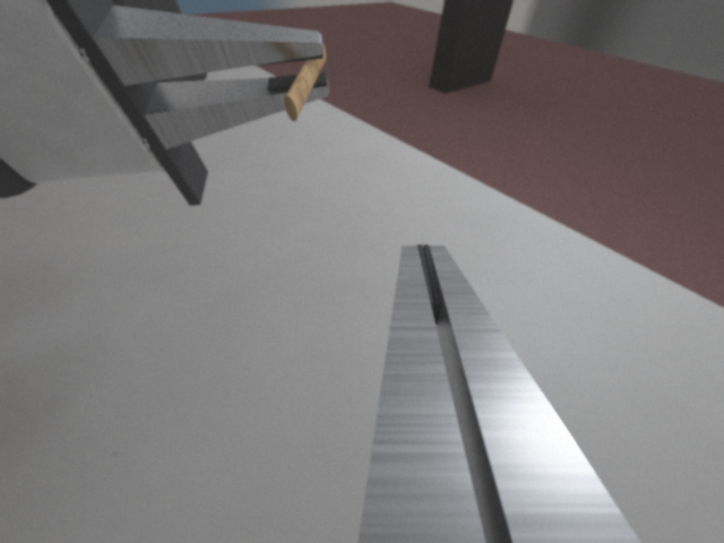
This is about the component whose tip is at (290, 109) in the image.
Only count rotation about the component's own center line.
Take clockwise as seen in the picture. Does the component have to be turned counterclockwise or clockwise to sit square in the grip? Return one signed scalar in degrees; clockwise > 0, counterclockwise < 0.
6
